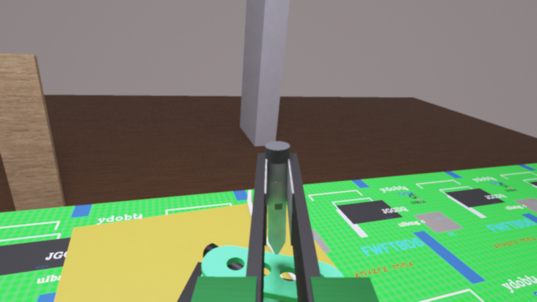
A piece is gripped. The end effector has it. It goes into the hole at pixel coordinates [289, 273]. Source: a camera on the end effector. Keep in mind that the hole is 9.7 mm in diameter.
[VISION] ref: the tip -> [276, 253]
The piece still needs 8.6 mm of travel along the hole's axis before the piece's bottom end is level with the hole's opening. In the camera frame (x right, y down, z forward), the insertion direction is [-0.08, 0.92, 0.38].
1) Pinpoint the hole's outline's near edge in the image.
[288, 281]
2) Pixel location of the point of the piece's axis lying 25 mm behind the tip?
[277, 212]
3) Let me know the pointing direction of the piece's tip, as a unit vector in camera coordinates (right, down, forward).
[0.01, 0.92, 0.39]
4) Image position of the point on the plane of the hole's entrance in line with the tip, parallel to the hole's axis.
[275, 266]
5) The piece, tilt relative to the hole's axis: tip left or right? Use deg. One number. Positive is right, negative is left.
5
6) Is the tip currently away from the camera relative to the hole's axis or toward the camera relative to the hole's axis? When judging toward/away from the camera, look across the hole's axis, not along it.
Away
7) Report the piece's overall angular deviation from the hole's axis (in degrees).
5
